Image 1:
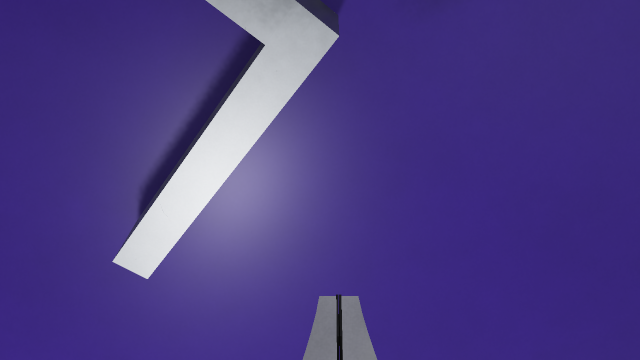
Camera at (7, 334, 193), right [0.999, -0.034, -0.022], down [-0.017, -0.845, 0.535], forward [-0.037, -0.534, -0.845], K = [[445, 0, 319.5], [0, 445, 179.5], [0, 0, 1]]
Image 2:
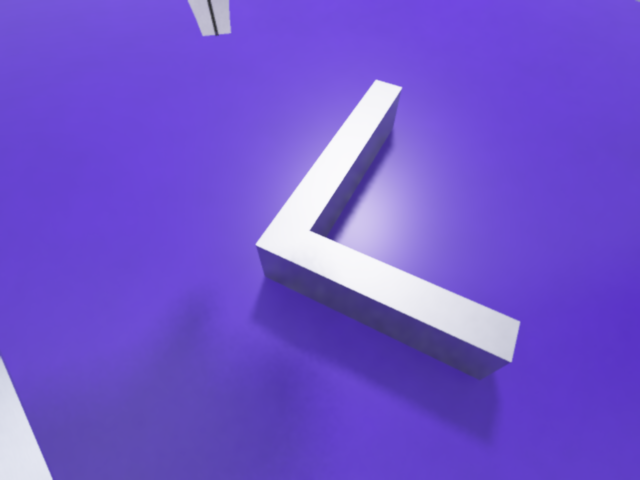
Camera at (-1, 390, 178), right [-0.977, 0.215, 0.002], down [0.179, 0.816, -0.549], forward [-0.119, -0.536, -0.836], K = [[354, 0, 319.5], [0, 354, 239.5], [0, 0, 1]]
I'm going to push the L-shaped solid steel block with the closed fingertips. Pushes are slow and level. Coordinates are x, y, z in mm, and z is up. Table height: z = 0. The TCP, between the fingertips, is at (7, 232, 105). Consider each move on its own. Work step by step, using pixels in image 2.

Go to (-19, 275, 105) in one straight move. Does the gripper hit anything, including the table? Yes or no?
Path of the gripper's tip: (216, 25) to (299, 78)
Height above the table: 105 mm to 105 mm
Nothing is in the way.
Answer: No

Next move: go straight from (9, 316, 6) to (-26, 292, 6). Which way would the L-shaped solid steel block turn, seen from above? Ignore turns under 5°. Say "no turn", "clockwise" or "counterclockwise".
Center of mass: (357, 218)
Path: (269, 309) to (326, 257)
Looking along the push, its line passes 1 mm right of the center of mass.
That leaves almost no lever to turn it.
Answer: no turn

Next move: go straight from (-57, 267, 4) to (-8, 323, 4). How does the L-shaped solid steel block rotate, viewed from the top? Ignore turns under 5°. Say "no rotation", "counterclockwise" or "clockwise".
Center of mass: (357, 218)
Path: (366, 215) to (305, 316)
Looking along the push, its line passes 1 mm left of the center of mass.
That leaves almost no lever to turn it.
Answer: no rotation

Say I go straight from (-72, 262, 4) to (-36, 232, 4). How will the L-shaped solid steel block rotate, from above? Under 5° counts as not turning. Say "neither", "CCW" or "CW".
Center of mass: (357, 218)
Path: (386, 204) to (320, 179)
Looking along the push, its line passes 27 mm right of the center of mass.
Pushing on the right turns it counterclockwise.
Answer: CCW

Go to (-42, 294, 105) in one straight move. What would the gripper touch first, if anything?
Path of the gripper's tip: (216, 25) to (378, 102)
Height above the table: 105 mm to 105 mm
Nothing is in the way.
Answer: Nothing

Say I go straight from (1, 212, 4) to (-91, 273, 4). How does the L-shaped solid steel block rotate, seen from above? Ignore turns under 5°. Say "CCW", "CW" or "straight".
Center of mass: (357, 218)
Path: (260, 167) to (421, 213)
Looking along the push, its line passes 27 mm left of the center of mass.
Pushing on the left turns it clockwise.
Answer: CW

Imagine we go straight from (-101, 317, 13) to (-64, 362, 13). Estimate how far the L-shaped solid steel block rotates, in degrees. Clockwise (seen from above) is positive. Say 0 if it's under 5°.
Center of mass: (357, 218)
Path: (474, 264) to (441, 366)
Looking along the push, its line passes 67 mm left of the center of mass.
Pushing on the left turns it clockwise.
Answer: 19

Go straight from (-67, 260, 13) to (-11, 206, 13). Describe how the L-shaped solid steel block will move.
Center of mass: (357, 218)
Path: (380, 195) to (275, 148)
Looking along the push, its line passes 25 mm right of the center of mass.
Pushing on the right turns it counterclockwise.
Answer: It slides, and turns counterclockwise by about 30° (seen from above).
